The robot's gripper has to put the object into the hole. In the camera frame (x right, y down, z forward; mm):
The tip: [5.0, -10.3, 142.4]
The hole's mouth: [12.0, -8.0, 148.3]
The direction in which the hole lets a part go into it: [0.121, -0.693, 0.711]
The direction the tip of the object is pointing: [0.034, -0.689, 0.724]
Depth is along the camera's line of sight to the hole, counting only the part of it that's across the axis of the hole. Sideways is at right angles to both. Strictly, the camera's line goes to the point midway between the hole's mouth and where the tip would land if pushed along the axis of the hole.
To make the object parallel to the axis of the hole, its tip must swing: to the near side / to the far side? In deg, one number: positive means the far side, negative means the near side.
-1
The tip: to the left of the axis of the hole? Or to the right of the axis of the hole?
Left
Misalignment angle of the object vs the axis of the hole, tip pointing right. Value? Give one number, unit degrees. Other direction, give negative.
-5
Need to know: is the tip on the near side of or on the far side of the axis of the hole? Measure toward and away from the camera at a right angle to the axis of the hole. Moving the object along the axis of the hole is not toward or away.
Near side
